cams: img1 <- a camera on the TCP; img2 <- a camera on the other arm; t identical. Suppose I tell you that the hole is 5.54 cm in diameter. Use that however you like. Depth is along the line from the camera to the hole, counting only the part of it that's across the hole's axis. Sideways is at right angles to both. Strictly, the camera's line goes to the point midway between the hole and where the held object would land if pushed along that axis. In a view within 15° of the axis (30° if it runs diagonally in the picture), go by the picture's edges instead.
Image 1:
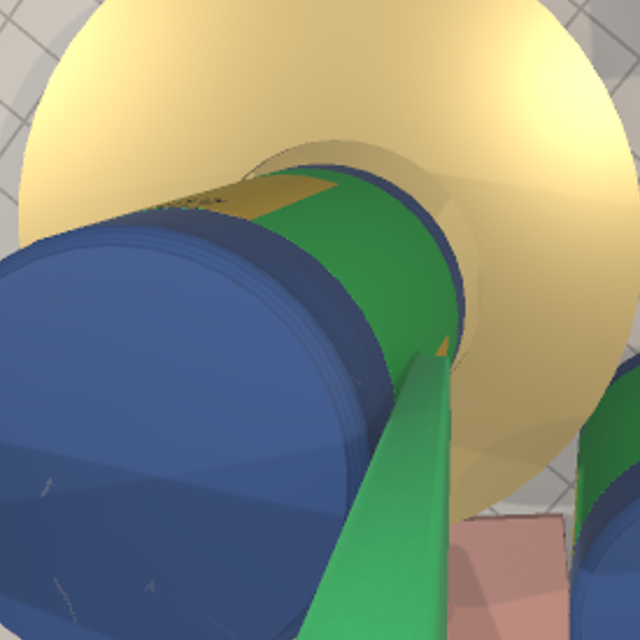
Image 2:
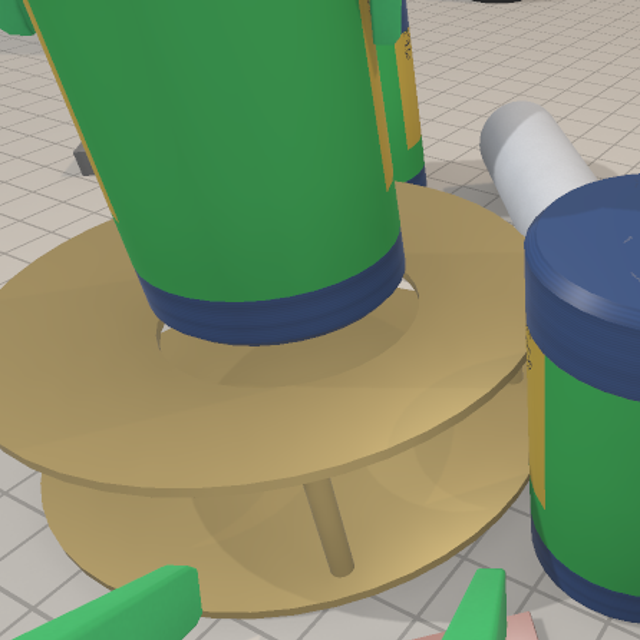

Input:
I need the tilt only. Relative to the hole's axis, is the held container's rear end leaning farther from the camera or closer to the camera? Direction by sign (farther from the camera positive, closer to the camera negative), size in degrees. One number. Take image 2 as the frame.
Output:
0
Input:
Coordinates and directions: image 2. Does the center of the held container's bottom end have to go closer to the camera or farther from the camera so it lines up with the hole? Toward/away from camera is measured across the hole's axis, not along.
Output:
Farther
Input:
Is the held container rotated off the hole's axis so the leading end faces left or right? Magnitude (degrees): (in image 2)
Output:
0°
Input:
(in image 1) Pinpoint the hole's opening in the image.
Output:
[340, 282]
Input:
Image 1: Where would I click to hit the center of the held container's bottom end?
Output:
[329, 301]
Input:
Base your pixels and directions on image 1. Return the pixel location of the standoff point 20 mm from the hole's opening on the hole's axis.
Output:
[308, 308]
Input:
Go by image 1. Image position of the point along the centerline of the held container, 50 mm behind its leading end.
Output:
[219, 392]
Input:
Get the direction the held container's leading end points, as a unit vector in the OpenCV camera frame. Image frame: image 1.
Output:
[0.10, -0.11, 0.99]
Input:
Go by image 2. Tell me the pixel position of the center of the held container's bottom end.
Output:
[283, 280]
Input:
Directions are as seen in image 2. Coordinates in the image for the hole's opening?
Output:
[292, 308]
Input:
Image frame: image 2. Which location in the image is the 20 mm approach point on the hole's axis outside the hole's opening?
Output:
[269, 225]
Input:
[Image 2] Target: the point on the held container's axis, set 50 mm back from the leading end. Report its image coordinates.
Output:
[214, 20]
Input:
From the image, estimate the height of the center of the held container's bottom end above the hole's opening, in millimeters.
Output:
8.2 mm
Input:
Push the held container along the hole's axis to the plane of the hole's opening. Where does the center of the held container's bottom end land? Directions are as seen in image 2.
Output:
[292, 312]
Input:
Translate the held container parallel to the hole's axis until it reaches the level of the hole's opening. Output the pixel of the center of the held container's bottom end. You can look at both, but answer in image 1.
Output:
[341, 291]
